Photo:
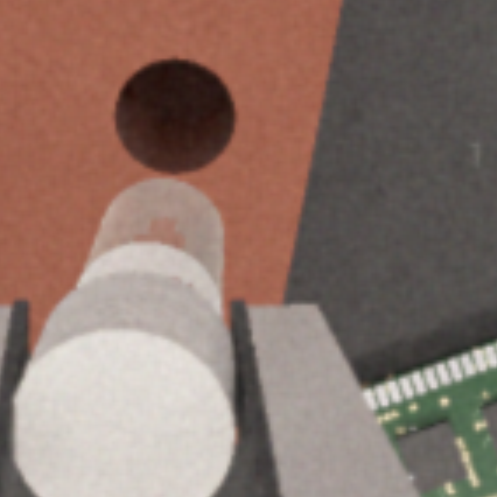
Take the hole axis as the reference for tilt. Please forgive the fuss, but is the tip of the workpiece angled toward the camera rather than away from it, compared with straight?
No

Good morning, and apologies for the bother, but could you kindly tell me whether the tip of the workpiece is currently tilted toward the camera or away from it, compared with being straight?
Away

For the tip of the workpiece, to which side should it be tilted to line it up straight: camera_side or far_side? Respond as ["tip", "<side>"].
["tip", "camera_side"]

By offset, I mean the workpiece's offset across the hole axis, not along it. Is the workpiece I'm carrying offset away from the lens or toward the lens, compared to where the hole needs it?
It's offset away from the lens.
